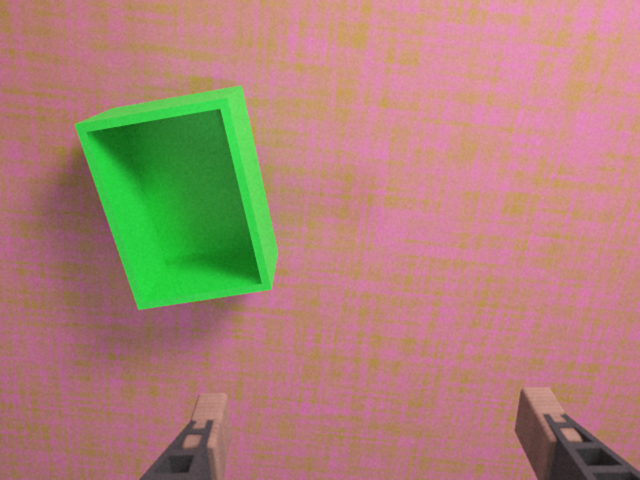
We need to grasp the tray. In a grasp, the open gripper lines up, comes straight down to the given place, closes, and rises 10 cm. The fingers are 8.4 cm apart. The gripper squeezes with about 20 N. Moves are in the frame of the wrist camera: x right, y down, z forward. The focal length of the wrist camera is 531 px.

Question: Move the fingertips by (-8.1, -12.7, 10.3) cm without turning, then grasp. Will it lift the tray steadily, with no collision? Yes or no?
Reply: No
